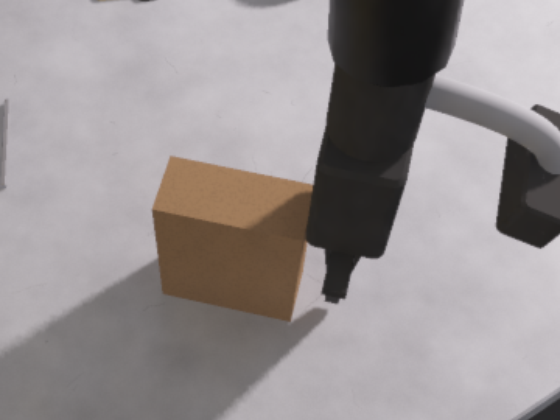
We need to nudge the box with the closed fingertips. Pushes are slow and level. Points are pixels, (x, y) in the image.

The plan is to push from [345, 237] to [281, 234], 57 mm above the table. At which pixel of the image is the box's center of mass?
[233, 243]

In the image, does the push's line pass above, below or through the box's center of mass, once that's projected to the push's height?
Through it

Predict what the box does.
It slides along with almost no turn.
